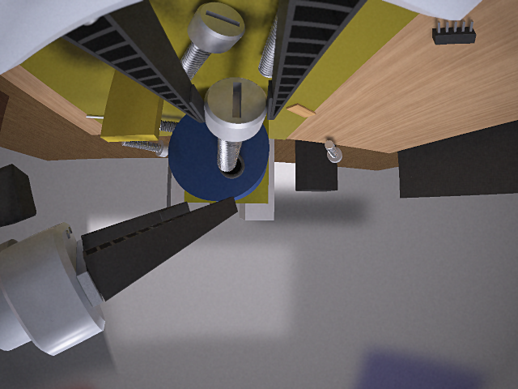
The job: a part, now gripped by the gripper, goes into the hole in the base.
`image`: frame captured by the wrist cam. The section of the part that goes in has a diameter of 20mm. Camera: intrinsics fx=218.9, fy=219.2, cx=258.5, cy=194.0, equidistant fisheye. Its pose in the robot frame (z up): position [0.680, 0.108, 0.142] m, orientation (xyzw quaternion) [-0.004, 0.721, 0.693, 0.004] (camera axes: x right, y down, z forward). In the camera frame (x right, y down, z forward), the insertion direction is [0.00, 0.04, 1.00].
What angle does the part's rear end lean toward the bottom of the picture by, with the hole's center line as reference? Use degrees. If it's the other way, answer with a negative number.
-9
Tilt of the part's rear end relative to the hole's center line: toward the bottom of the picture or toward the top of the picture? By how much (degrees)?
Up, 9°
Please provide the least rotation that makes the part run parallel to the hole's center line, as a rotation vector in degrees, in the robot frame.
[-9, 0, 11]
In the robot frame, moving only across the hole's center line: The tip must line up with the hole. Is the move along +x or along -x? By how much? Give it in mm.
-x, 4.5 mm
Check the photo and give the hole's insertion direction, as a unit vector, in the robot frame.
[0.00, 1.00, 0.00]
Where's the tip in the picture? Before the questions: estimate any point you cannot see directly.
(226, 163)
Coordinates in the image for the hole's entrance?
(231, 164)
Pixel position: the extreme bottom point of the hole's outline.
(231, 174)
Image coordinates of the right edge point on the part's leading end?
(235, 163)
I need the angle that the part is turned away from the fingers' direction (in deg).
15°
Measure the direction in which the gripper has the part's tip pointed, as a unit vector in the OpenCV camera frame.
[-0.19, 0.19, 0.96]
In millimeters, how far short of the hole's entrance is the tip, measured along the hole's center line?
Hard to tell from nearly end-on: roughly 0 to 8 mm. A look from the side would help.
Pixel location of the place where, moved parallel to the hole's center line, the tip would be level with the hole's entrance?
(227, 163)
